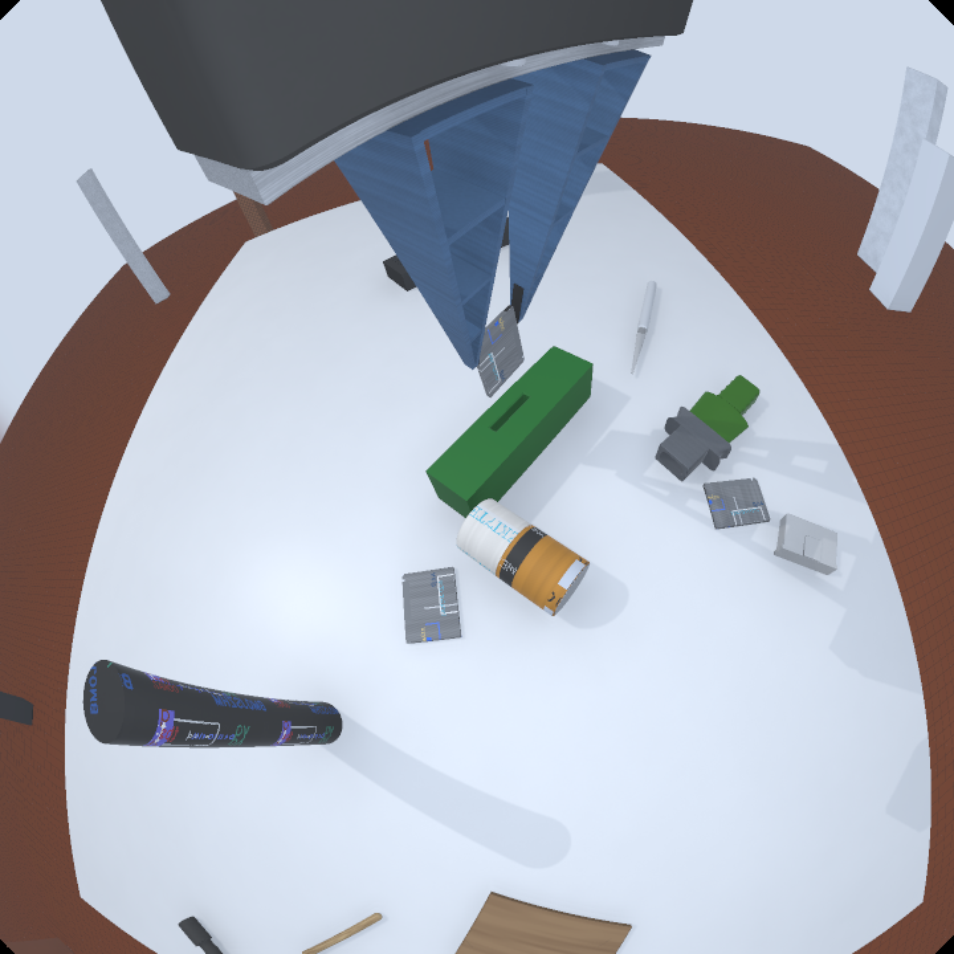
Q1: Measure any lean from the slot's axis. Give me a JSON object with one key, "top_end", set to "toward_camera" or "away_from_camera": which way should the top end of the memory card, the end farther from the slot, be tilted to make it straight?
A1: {"top_end": "away_from_camera"}

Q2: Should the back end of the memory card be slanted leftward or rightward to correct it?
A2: It should be slanted rightward.
